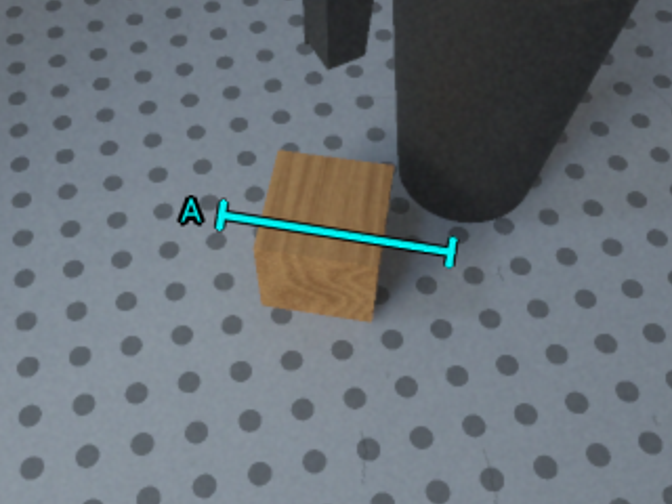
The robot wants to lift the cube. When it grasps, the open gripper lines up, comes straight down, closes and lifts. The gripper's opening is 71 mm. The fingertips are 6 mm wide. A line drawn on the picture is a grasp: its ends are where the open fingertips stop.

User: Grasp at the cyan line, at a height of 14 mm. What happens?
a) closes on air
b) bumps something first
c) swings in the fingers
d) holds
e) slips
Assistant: d
